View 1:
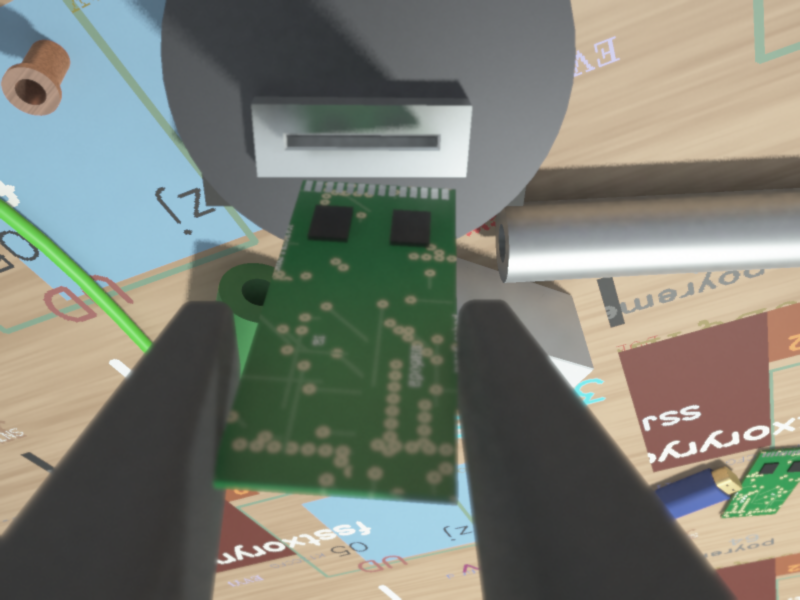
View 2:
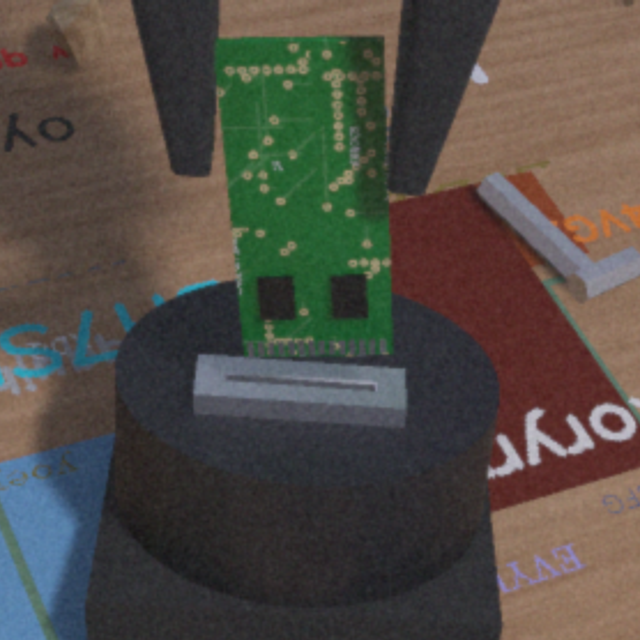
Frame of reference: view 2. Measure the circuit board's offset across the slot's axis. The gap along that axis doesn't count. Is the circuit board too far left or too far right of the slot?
right
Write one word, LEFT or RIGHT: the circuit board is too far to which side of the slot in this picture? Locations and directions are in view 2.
RIGHT
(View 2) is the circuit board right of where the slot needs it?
yes
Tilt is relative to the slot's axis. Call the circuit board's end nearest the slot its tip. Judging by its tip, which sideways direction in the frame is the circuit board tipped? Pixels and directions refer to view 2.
Right
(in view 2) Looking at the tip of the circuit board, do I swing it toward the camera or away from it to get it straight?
Toward
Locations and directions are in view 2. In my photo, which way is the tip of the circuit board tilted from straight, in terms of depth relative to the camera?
Away from the camera
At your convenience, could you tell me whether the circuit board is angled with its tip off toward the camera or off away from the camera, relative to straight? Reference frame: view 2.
Away
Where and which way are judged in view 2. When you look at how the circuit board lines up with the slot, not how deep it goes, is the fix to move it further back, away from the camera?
Yes
